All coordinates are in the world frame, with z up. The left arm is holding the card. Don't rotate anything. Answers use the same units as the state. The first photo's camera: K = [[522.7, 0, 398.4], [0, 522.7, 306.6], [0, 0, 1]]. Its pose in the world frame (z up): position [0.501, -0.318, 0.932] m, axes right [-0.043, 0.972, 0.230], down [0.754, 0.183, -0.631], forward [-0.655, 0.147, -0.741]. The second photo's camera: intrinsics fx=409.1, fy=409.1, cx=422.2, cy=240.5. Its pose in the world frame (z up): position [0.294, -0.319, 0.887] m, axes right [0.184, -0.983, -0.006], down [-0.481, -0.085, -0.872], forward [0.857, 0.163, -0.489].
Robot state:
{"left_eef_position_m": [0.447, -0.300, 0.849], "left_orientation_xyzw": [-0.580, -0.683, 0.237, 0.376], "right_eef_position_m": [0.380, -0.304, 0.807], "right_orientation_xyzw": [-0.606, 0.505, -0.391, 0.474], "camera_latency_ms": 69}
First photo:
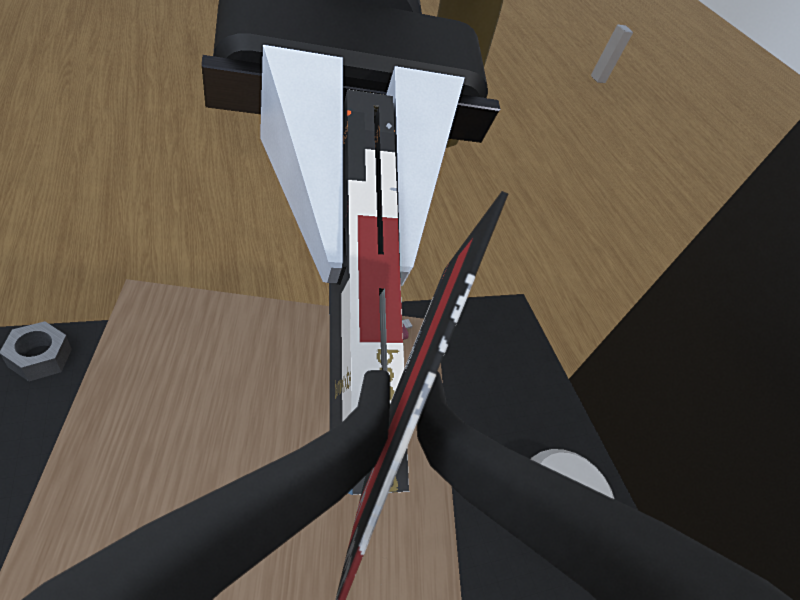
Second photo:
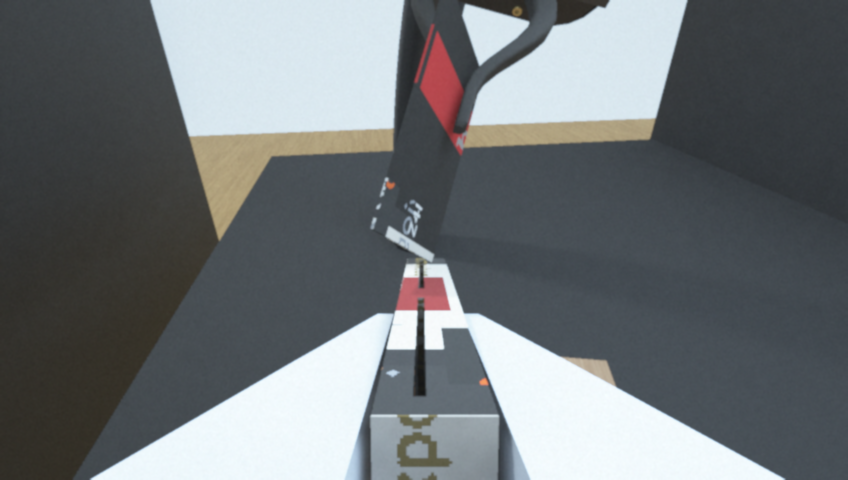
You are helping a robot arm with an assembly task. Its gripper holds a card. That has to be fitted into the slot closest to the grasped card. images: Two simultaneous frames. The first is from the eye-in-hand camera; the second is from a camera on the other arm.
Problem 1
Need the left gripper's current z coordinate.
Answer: 0.849
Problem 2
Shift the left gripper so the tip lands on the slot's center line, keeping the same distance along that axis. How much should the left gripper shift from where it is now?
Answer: [0.005, -0.005, -0.002]
